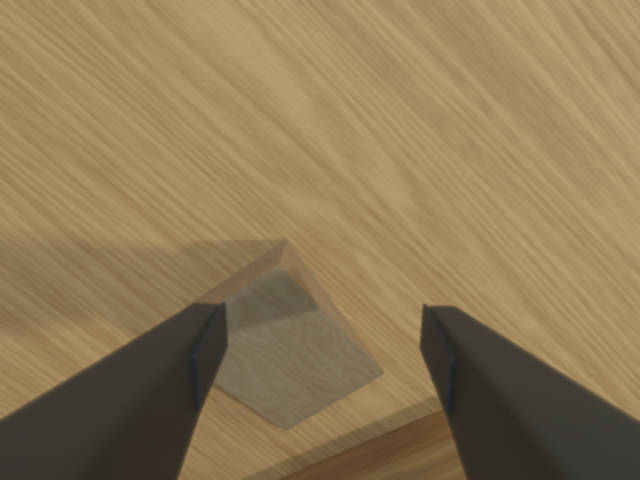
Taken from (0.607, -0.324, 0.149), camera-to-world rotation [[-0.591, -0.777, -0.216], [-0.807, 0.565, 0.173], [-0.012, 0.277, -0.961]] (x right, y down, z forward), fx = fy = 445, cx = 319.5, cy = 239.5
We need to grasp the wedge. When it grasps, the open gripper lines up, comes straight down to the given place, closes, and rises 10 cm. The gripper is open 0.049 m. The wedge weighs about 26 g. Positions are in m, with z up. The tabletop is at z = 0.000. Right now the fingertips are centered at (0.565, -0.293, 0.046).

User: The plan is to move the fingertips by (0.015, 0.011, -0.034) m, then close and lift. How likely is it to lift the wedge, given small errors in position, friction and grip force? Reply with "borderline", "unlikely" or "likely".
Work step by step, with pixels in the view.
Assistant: Open fingertips: (193, 261) and (345, 262)
Their height above the table: 0.012 m
Way in: clear.
The fingers overlap it by 0.014 m from their tips.
They meet a corner or a slope.
That's too steep for friction to hold.
Answer: unlikely

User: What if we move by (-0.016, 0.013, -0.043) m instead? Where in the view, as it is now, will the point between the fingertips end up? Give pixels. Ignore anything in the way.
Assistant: (321, 322)

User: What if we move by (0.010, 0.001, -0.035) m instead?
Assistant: (303, 255)
